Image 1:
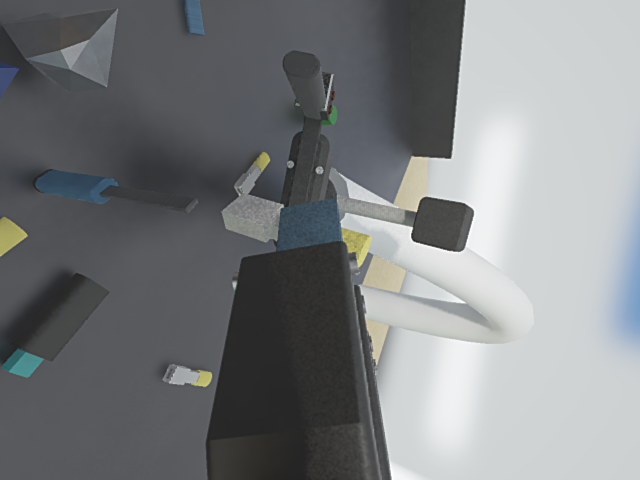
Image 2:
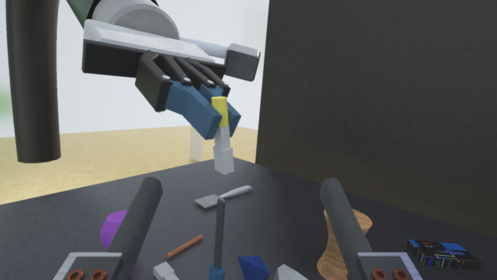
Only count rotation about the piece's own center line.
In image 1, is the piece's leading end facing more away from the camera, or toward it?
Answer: Away
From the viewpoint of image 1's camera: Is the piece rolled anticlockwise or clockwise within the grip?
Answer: Clockwise
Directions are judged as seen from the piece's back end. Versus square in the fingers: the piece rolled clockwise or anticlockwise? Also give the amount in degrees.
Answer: 8° clockwise
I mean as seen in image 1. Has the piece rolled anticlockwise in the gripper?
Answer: No
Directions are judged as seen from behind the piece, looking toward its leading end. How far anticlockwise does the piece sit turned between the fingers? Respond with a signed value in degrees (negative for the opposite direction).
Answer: -8
